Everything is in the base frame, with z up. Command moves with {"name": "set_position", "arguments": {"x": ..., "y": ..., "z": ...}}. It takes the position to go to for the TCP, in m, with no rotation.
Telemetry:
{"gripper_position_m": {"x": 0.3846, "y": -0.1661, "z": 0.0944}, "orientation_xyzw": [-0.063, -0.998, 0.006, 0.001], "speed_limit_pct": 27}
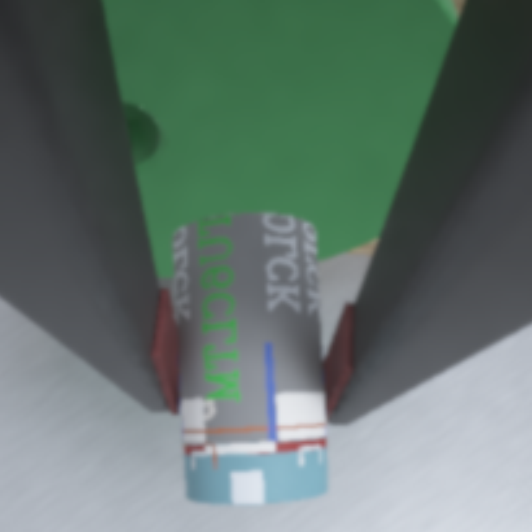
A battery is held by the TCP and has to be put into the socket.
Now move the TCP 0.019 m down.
{"name": "set_position", "arguments": {"x": 0.3846, "y": -0.1661, "z": 0.0754}}
